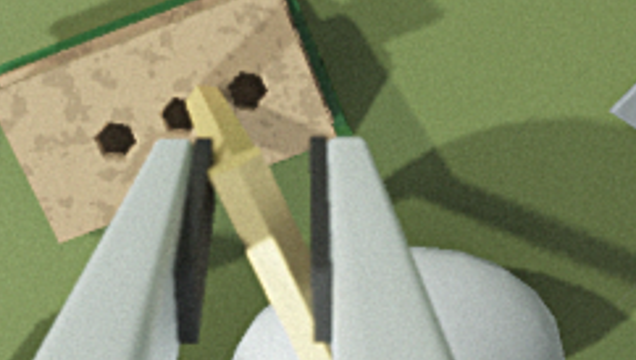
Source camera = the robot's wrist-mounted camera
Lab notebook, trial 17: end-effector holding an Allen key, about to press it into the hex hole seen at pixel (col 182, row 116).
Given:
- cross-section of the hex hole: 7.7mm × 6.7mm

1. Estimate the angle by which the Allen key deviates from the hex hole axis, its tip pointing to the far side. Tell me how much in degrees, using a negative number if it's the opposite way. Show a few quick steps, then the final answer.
If it were straight, the Allen key would be seen about 21° from end-on
It's seen about 8° from end-on
Its tail end leans 21 - 8 = 13° to the near side, so its tip points to the far side
Answer: 13
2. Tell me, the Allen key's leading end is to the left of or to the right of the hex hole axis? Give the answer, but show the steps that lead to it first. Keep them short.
Tip at (205, 102), hex hole at (182, 116)
Gap along the axis ≈ 0.9 mm
Pushed straight in, it lands at (205, 100)
Its miss has a component of 21.3 px right
Scale that way ≈ 5.44 px/mm
Offset = 21.3 / 5.44 = 3.9 mm
Answer: right
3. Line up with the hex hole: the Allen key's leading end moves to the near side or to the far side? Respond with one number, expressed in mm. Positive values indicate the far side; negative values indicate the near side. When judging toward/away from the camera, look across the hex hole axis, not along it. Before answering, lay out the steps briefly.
Tip at (205, 102), hex hole at (182, 116)
Gap along the axis ≈ 0.9 mm
Pushed straight in, it lands at (205, 100)
Its miss has a component of 18.3 px to the near side
Scale that way ≈ 5.09 px/mm
Offset = 18.3 / 5.09 = 3.6 mm
Answer: 3.6
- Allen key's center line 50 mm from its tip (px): (227, 147)
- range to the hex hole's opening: 21.0 cm
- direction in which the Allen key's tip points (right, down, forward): [-0.14, -0.05, 0.99]
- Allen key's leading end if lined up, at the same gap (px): (181, 118)
